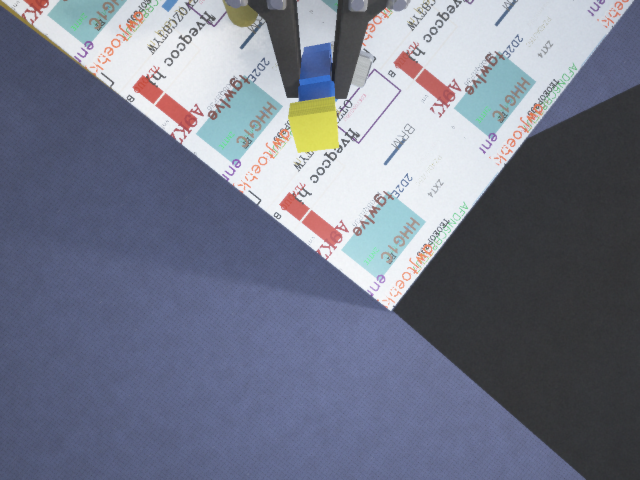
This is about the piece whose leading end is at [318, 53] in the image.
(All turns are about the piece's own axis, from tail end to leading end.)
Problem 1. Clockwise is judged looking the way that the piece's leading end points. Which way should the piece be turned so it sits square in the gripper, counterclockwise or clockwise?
Clockwise

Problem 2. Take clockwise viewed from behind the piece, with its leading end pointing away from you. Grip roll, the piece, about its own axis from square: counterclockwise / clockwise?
Counterclockwise

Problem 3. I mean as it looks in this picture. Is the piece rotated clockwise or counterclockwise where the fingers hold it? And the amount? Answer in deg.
10 degrees counterclockwise
